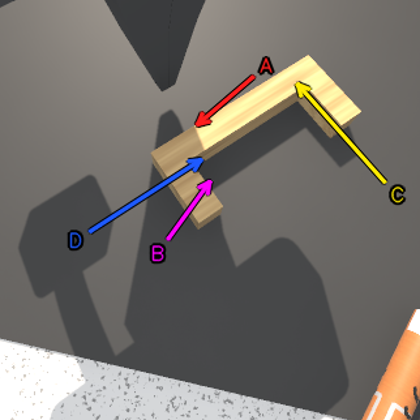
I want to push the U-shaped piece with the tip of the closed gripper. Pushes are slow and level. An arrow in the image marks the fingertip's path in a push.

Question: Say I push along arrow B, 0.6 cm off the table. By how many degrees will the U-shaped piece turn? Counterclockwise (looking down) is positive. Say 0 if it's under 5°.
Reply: 0
